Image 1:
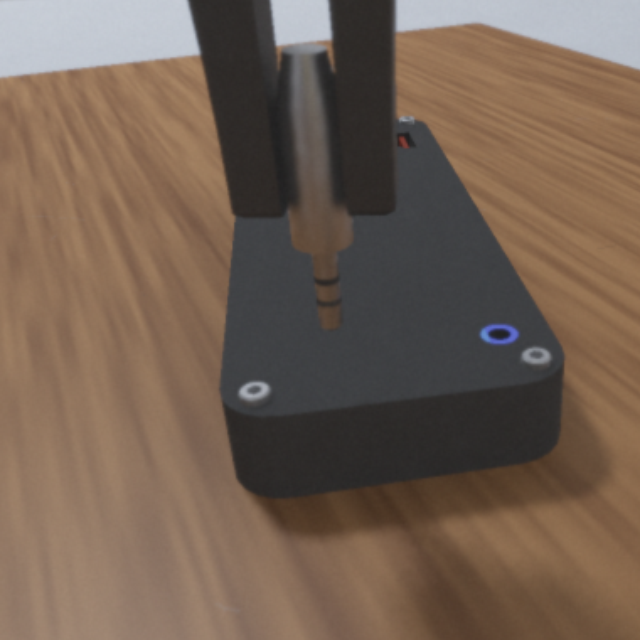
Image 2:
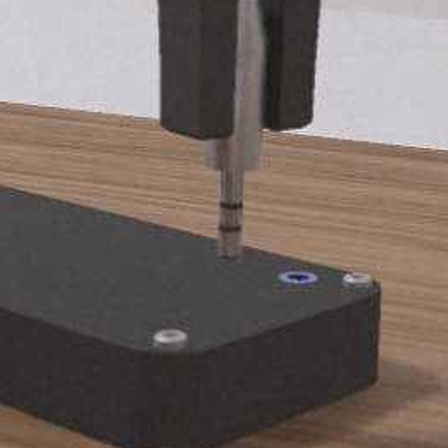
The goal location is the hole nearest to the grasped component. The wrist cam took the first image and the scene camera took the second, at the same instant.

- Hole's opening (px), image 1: (499, 334)
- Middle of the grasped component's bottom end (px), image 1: (331, 326)
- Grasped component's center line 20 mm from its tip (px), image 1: (319, 200)
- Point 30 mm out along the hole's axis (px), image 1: (501, 164)
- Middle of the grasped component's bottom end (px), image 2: (229, 256)
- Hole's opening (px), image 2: (298, 277)
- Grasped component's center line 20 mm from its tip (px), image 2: (234, 125)
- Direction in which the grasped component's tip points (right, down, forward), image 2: [-0.05, 0.98, 0.19]
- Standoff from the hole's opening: 10.7 mm
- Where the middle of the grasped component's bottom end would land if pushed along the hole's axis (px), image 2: (227, 325)
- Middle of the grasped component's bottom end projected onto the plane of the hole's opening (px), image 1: (337, 386)
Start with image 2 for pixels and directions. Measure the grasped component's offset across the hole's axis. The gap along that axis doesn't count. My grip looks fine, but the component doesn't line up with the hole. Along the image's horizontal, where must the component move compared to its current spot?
To the right of it.
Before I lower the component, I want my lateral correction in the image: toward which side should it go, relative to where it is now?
The right.
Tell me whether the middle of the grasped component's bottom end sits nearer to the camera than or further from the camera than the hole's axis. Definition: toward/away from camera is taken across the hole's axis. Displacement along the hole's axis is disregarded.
Nearer
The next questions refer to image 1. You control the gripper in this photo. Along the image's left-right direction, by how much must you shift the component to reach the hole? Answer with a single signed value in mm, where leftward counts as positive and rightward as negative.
-26.3 mm
